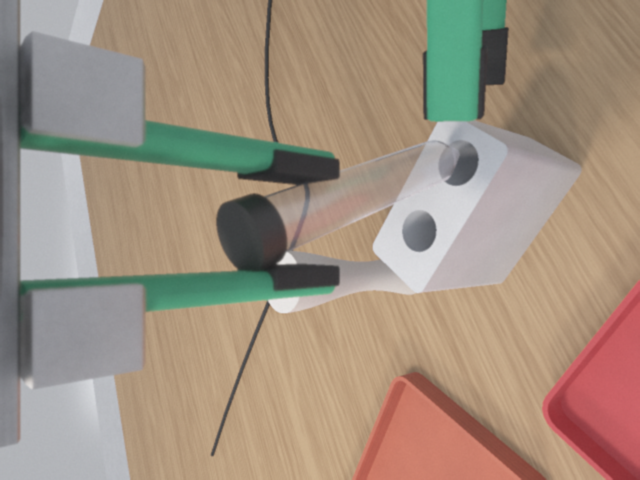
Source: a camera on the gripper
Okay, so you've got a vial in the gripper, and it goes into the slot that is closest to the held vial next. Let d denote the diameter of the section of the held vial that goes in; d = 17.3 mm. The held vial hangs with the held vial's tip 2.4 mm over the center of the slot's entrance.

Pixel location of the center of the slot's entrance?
[457, 163]

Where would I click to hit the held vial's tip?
[454, 154]

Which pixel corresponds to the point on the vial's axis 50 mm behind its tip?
[382, 182]

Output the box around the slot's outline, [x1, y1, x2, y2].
[438, 140, 478, 186]

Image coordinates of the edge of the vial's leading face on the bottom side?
[454, 159]

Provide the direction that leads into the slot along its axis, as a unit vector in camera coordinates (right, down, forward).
[0.76, 0.00, 0.64]

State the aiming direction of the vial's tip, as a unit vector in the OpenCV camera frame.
[0.70, -0.32, 0.63]

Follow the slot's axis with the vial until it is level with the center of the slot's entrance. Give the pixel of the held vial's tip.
[458, 154]

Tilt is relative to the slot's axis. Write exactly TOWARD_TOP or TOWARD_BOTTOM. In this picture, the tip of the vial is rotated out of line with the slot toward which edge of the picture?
TOWARD_TOP

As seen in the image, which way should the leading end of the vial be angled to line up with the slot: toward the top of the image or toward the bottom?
bottom

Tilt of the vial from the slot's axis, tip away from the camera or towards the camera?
away
